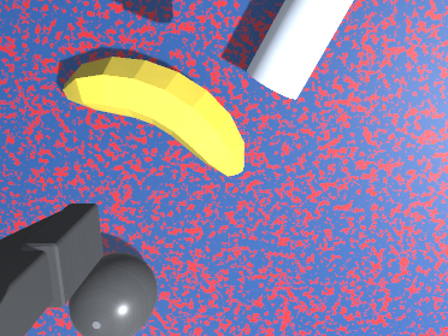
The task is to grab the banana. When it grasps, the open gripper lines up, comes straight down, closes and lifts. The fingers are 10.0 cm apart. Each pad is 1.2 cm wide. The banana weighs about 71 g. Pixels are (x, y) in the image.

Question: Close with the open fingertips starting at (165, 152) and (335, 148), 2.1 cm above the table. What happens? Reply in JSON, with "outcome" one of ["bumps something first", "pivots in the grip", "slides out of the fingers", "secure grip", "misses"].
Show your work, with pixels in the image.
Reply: Way in: clear.
The fingers overlap it by 0.8 cm from their tips.
They meet a corner or a slope.
That's too steep for friction to hold.
Answer: {"outcome": "slides out of the fingers"}
